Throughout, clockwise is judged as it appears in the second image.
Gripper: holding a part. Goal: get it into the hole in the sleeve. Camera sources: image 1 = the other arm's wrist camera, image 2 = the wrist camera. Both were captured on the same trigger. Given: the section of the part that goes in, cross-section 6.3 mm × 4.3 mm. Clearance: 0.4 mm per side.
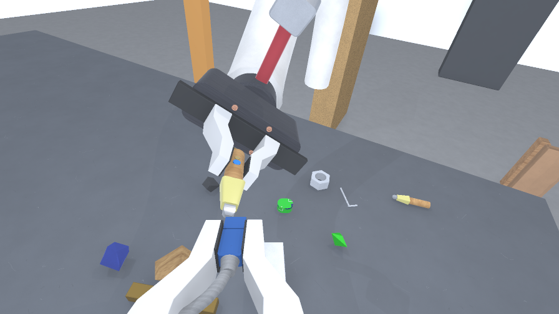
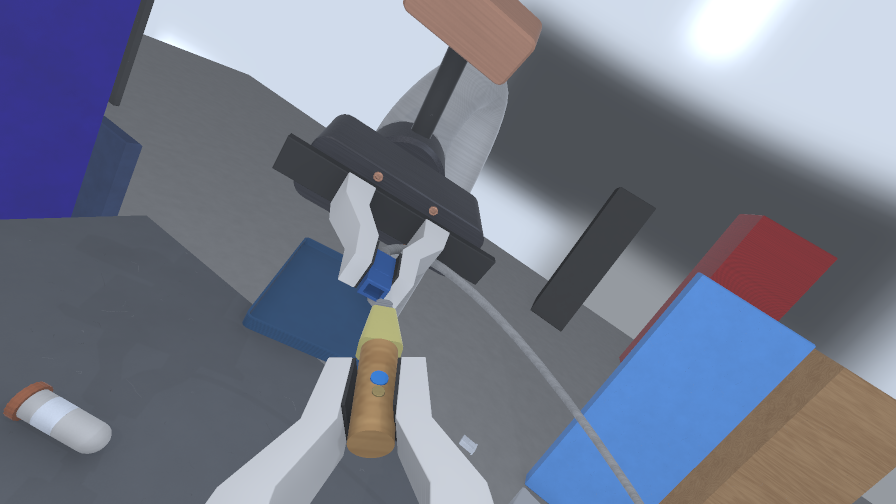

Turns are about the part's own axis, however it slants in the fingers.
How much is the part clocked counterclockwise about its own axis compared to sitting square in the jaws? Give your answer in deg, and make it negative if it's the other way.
-15
